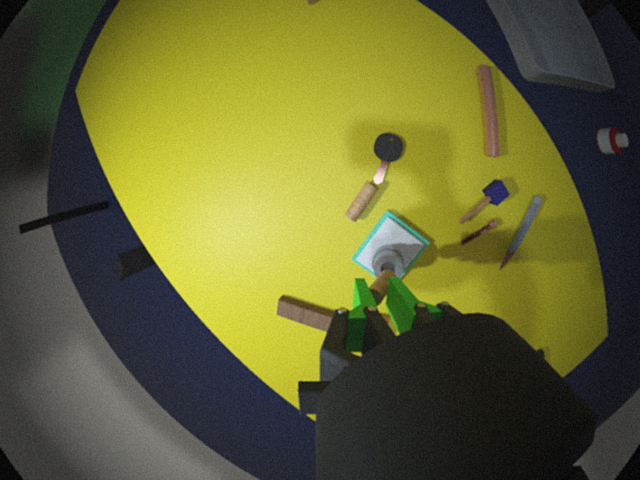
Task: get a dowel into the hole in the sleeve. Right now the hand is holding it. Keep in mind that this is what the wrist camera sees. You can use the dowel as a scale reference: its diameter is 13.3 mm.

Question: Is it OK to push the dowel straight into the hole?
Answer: No. Tilt the dowel's back end 16° to the right, pivoting on its tip. Then slide it straight in.
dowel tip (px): (388, 277)
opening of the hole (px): (388, 269)
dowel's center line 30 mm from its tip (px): (376, 293)
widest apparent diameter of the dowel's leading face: 16 px
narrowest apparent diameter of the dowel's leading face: 15 px
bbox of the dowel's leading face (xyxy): [380, 269, 396, 284]
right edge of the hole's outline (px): (395, 268)
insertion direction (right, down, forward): [0.27, -0.27, 0.92]
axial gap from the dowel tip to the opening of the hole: 17.2 mm
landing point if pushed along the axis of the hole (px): (388, 269)
